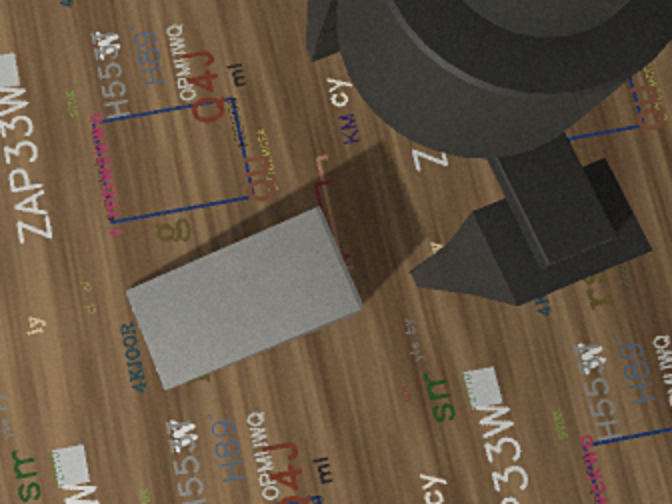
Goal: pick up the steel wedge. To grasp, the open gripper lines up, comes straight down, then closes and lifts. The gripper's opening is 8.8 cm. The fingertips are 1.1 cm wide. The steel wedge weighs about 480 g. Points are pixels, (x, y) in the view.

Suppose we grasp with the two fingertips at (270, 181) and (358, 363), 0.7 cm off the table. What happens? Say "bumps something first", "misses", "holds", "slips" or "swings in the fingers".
holds
